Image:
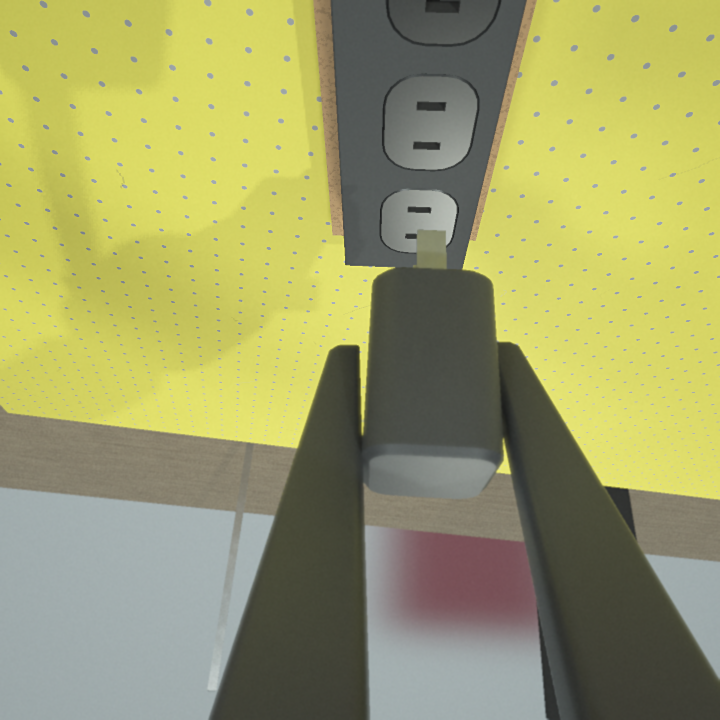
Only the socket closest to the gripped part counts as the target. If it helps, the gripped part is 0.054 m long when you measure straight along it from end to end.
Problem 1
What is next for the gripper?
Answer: Shift the gripped part 0.5 mm away from the camera. Then guide it straight in.
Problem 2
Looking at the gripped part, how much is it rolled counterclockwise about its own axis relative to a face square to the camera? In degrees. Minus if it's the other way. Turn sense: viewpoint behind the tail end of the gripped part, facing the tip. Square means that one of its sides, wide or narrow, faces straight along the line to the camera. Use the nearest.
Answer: -5.2
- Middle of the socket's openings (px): (428, 126)
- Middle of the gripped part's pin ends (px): (428, 249)
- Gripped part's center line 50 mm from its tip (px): (427, 456)
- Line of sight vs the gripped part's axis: 51.0 degrees
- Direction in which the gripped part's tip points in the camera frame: [0.06, -0.88, 0.47]
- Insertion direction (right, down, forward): [0.06, -0.88, 0.47]
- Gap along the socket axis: 41.9 mm
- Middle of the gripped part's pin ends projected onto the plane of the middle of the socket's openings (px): (428, 125)
